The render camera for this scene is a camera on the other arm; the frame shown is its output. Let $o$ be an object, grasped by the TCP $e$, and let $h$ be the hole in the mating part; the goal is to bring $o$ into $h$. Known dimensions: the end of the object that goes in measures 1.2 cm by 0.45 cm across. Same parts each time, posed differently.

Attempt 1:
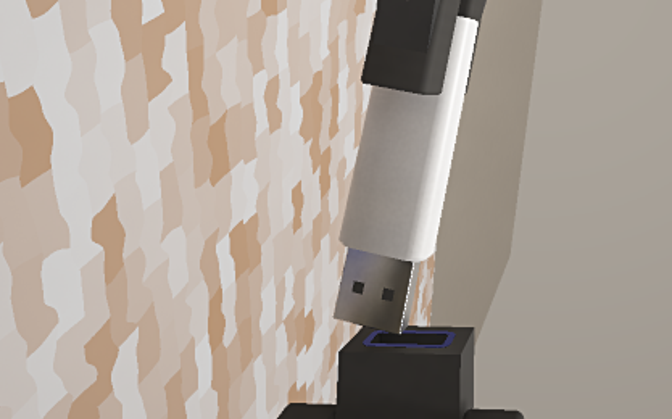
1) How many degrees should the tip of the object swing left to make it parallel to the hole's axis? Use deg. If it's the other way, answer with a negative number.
-9.9
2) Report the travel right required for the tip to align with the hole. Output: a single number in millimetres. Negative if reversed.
6.7
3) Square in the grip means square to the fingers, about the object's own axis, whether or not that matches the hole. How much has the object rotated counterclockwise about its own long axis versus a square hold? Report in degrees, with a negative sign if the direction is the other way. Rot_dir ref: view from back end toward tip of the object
0.0
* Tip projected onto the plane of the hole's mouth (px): [369, 345]

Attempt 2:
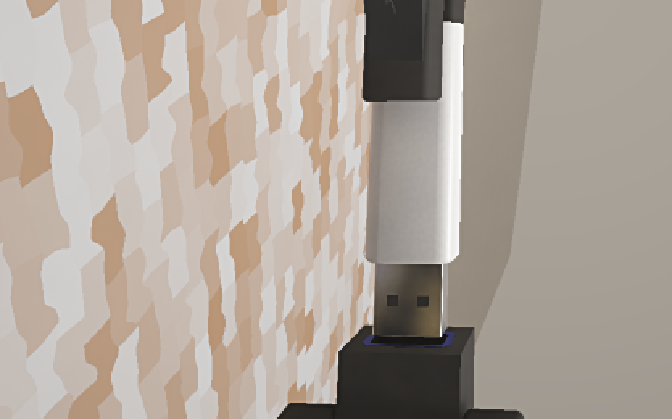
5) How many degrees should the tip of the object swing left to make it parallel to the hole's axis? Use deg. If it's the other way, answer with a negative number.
0.0
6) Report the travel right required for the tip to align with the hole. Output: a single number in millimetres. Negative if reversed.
0.0
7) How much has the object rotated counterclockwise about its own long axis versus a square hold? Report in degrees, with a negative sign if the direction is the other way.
0.0
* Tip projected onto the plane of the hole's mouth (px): [409, 338]

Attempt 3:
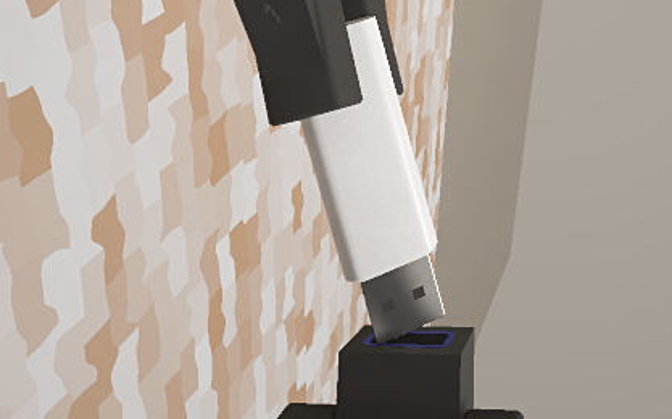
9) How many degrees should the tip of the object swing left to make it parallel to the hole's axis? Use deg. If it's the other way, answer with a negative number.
16.7
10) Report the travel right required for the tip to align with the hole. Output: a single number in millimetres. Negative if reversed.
0.0
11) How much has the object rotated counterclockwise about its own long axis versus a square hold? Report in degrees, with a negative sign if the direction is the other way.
22.2
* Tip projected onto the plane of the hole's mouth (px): [409, 338]

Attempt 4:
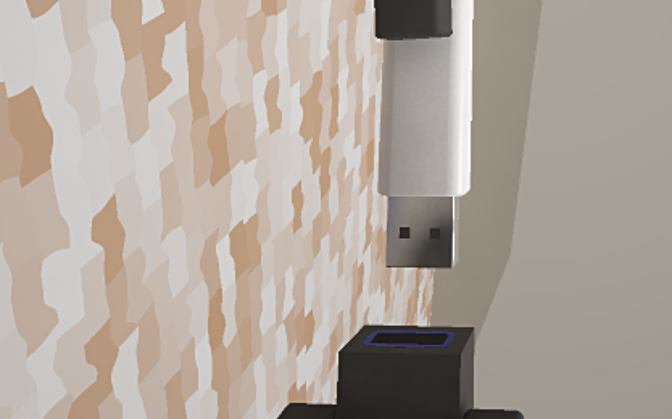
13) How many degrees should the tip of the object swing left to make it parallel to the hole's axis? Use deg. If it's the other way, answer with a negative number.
0.0
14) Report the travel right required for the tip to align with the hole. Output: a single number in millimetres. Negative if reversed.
-1.7
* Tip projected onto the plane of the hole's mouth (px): [419, 339]

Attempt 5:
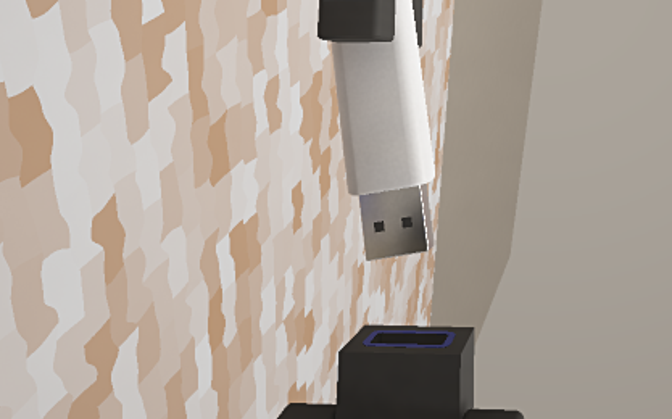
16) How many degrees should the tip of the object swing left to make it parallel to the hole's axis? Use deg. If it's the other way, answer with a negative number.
9.4
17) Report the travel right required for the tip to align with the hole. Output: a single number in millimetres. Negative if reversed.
2.1
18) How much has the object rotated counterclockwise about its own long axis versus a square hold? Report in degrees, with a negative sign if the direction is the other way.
-0.3
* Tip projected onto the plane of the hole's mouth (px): [398, 324]

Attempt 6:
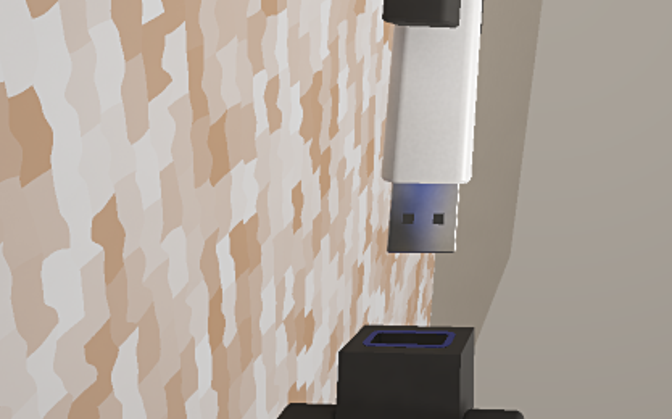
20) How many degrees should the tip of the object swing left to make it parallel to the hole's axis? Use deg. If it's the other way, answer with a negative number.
-2.7
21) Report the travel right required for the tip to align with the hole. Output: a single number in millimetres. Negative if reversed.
-1.4
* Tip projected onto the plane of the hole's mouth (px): [418, 335]

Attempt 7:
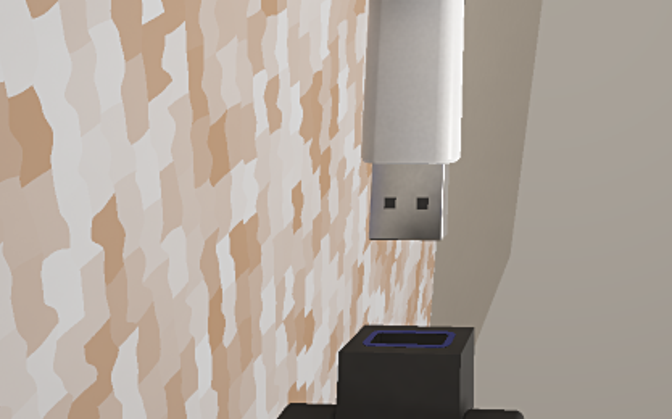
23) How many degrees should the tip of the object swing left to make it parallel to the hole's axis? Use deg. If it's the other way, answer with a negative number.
-0.3
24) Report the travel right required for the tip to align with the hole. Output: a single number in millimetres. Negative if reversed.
0.8
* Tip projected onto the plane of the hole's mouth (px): [404, 361]

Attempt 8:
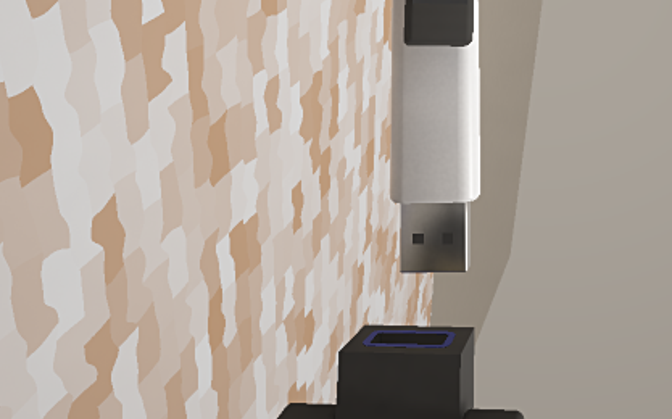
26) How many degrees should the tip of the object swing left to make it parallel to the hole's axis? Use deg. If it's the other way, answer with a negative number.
1.5
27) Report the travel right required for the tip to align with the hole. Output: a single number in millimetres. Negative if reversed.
-4.1
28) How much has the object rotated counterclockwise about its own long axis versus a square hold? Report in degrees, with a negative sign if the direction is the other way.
-14.9
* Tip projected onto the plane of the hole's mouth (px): [434, 333]
